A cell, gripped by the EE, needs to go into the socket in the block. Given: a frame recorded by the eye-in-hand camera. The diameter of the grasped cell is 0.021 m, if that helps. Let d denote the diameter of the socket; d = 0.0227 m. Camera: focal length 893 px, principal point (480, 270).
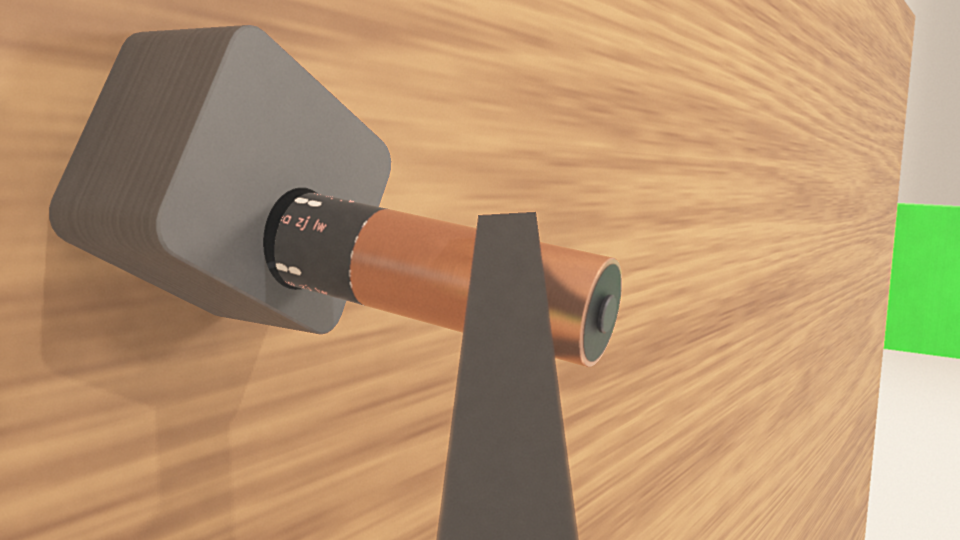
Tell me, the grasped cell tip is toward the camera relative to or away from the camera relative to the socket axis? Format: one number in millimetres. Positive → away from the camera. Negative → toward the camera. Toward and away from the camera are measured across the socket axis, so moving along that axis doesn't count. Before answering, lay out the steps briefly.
Tip at (304, 239), socket at (300, 238)
Gap along the axis ≈ 1.6 mm
Pushed straight in, it lands at (299, 239)
Its miss has a component of 1.3 px toward the camera
Scale that way ≈ 3.15 px/mm
Offset = 1.3 / 3.15 = 0.4 mm
Answer: -0.4
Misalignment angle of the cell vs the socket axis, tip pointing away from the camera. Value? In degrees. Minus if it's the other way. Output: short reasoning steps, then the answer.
If it were straight, the cell would be seen about 47° from end-on
It's seen about 54° from end-on
Its tail end leans 54 - 47 = 7° away from the camera, so its tip points toward the camera
Answer: -7
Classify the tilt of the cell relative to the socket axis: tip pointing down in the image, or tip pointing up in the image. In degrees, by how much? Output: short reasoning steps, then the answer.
Tip at (304, 239)
50 mm back along its center line: (507, 289)
If it were straight, that would be at (500, 260)
The difference has a component of 28.6 px down in the image
At about 5.17 px/mm, that's 28.6 / 5.17 = 5.5 mm
Its tail end leans asin(5.5 / 50) = 6° that way, so its tip points up in the image
Answer: up, 6°
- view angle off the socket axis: 47°
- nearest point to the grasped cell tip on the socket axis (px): (306, 239)
